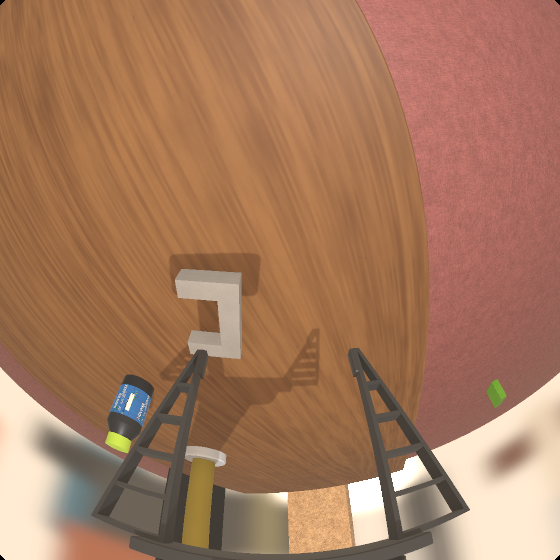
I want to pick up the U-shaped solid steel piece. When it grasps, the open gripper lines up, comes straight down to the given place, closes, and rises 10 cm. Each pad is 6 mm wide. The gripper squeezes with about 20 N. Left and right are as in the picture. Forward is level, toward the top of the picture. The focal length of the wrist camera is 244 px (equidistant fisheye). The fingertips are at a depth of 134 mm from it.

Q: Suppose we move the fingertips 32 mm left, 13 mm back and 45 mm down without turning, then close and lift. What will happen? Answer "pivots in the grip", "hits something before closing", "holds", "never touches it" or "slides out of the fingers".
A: holds
